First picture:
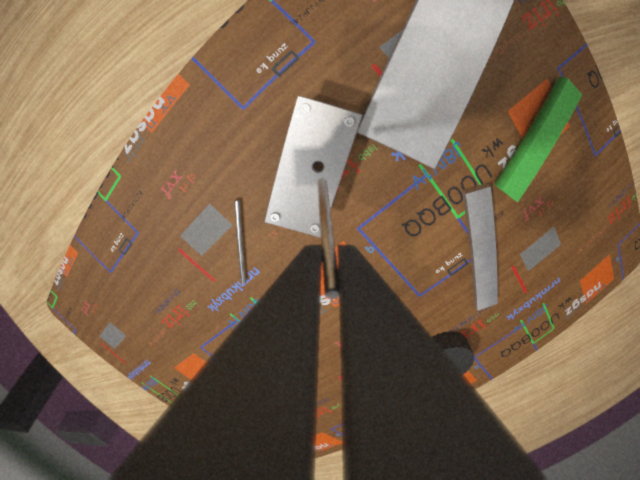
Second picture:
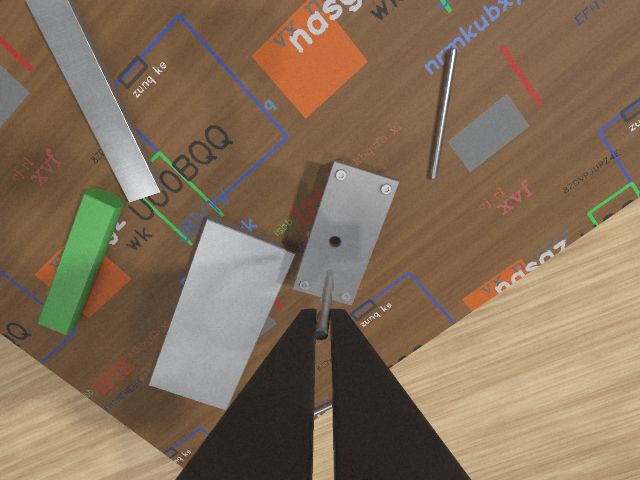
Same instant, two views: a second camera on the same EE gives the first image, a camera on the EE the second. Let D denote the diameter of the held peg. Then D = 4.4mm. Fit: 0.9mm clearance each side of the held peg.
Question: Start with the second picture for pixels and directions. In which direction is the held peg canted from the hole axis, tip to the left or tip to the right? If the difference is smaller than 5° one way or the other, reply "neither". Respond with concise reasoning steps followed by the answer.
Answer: Tip at (330, 273)
50 mm back along its center line: (324, 314)
If it were straight, that would be at (332, 335)
The difference has a component of 7.4 px to the left
At about 2.83 px/mm, that's 7.4 / 2.83 = 2.6 mm
Its rear end leans asin(2.6 / 50) = 3° that way, so its tip points to the right
So: neither
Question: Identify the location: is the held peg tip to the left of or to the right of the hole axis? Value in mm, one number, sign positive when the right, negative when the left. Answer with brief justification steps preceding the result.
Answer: Tip at (330, 273), hole at (334, 242)
Gap along the axis ≈ 34.3 mm
Pushed straight in, it lands at (329, 245)
Its miss has a component of 5.6 px to the left
Scale that way ≈ 1.88 px/mm
Offset = 5.6 / 1.88 = 3.0 mm
So: -3.0
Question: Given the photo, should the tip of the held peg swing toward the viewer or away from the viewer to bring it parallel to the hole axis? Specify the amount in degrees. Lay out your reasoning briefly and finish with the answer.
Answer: If it were straight, the held peg would be seen about 26° from end-on
It's seen about 17° from end-on
Its rear end leans 26 - 17 = 9° toward the viewer, so its tip points away from the viewer
So: 9° toward
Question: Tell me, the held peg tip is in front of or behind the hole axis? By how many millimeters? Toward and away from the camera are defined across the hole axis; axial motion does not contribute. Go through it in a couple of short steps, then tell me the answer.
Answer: The second picture: tip at (330, 273), hole at (334, 242)
The first picture: tip at (322, 182), hole at (318, 166)
Let g be the gap along the axis, d the offset away from the second picture's camera, and s the offset to the right in the second picture
s ≈ -3.0 mm
In the second picture it looks 14.5 mm out along the axis: 0.38 g + 0.93 d + 0.02 s = 14.5
In the first picture it looks 6.4 mm out along the axis: 0.25 g - 0.95 d + 0.19 s = 6.4
Solving: g = 34.2 mm, d = 1.7 mm
So: 1.7 mm behind
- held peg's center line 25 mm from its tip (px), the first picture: (324, 212)
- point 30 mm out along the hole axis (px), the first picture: (316, 183)
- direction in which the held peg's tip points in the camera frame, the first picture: [-0.04, -0.59, 0.81]
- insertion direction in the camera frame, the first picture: [0.02, -0.44, 0.90]
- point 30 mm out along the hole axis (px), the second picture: (336, 266)
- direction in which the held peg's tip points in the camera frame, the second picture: [0.06, -0.22, 0.97]
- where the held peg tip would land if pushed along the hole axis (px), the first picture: (323, 163)
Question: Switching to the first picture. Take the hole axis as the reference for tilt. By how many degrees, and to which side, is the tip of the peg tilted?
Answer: 4° to the left
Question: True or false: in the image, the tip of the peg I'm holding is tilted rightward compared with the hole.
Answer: False
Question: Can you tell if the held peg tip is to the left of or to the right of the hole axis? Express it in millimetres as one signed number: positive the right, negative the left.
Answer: 2.8
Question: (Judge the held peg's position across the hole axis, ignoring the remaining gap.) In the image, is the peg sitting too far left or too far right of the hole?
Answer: Right
